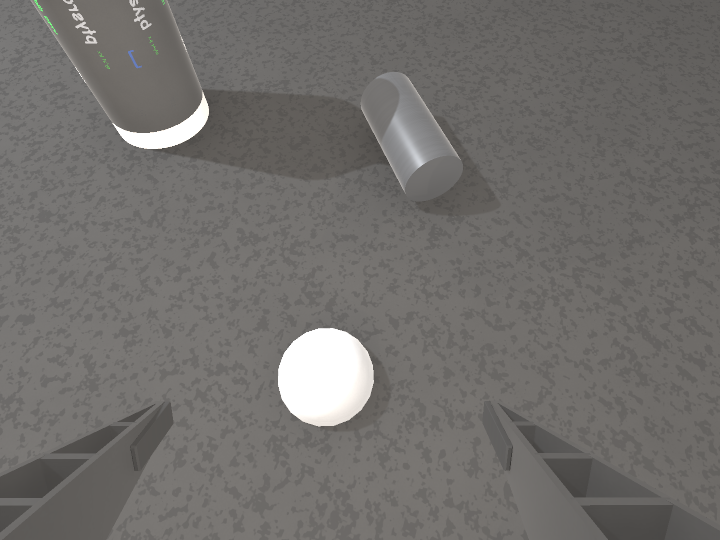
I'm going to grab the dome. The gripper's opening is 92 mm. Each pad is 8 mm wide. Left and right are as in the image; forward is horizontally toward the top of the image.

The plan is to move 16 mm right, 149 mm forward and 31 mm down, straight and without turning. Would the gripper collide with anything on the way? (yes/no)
no
